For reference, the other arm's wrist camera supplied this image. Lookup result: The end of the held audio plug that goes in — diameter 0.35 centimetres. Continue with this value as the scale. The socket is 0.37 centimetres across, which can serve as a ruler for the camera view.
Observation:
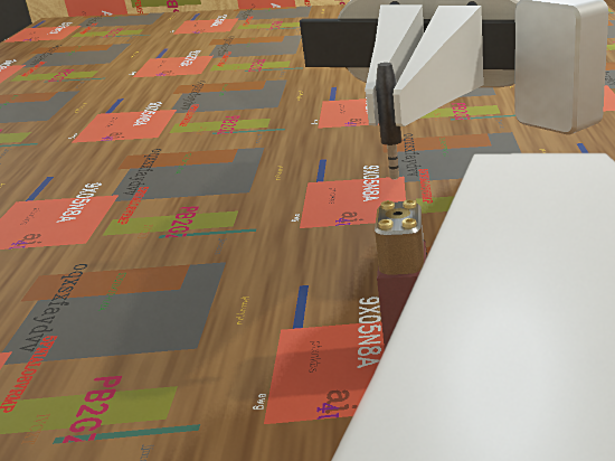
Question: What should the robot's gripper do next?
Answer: It's lined up and straight, so slide it straight in.
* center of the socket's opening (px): (397, 213)
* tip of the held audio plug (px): (394, 178)
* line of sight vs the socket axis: 66 deg
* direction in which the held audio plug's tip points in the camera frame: [0.02, 0.86, 0.51]
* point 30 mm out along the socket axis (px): (391, 136)
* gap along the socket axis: 14.1 mm
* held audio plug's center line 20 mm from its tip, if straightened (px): (390, 125)
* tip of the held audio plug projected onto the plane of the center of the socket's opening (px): (397, 213)
